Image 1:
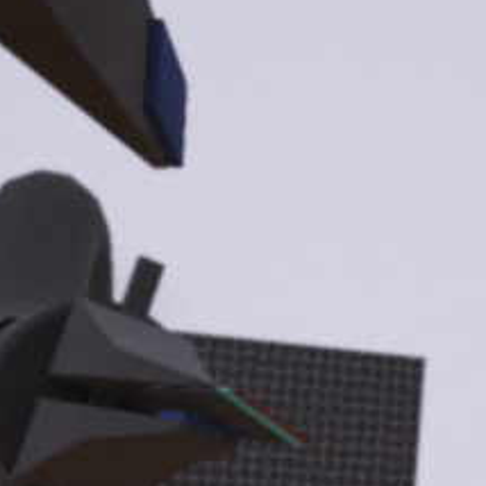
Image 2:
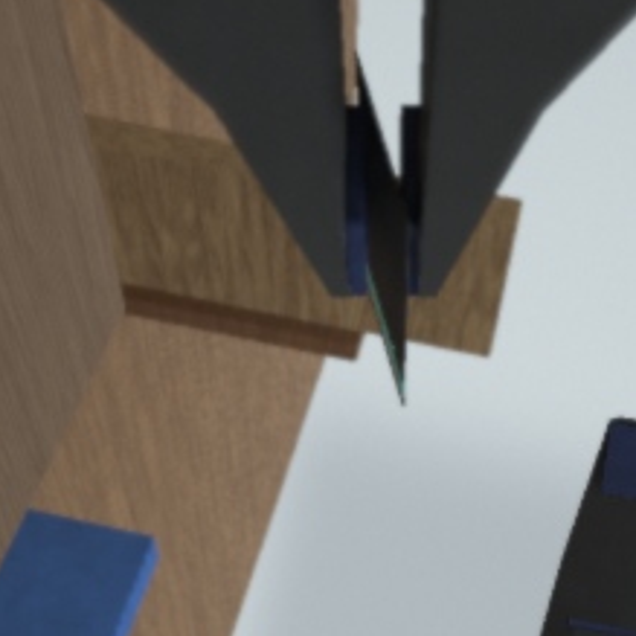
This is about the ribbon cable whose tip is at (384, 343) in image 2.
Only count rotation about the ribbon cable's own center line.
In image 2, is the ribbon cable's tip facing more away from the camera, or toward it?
away
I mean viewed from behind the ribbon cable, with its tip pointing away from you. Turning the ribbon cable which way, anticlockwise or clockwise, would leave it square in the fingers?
clockwise
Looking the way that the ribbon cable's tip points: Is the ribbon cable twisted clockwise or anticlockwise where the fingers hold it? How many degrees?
15.5° anticlockwise
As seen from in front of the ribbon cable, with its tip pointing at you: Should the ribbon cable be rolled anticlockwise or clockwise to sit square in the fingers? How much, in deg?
15.5° anticlockwise
